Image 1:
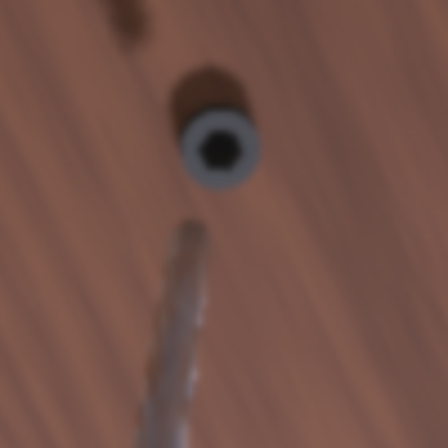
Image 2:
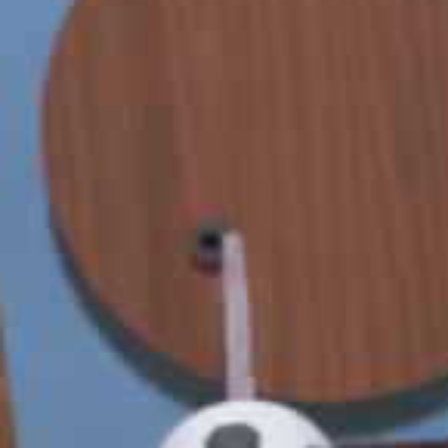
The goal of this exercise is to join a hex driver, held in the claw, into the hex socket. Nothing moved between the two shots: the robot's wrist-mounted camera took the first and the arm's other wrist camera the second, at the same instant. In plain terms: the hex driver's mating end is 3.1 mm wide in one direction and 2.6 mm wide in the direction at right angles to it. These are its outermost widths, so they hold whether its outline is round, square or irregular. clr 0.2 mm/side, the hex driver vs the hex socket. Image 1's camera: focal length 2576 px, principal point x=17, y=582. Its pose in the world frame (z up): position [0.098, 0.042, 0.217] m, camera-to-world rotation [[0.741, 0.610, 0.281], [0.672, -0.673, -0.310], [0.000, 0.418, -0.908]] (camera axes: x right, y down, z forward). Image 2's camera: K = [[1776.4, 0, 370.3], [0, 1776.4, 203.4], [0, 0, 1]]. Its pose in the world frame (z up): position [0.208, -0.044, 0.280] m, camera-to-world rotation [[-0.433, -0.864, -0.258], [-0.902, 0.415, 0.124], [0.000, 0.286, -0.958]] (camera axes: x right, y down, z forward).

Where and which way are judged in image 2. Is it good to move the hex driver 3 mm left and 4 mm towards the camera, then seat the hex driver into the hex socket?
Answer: Not yet. That move goes the wrong way. Swing the hex driver's tail end 6° left, pivoting on its tip. Roll it 4° counterclockwise, as seen from its tail end. Shift the hex driver 3 mm left and 4 mm away from the camera. Then push it straight in.
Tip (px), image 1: x=190, y=236
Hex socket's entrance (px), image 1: x=220, y=150
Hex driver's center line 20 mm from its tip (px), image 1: x=178, y=320
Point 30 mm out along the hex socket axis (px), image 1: x=253, y=272
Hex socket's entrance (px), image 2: x=210, y=243
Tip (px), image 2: x=233, y=240
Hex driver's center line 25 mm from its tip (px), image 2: x=236, y=307
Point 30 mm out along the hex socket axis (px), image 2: x=191, y=312
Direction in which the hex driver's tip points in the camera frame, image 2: [-0.09, -0.34, 0.94]
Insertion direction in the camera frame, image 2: [0.00, -0.29, 0.96]
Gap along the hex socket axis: 8 mm
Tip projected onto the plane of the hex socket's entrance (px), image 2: x=237, y=224
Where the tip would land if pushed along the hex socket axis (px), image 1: x=184, y=205
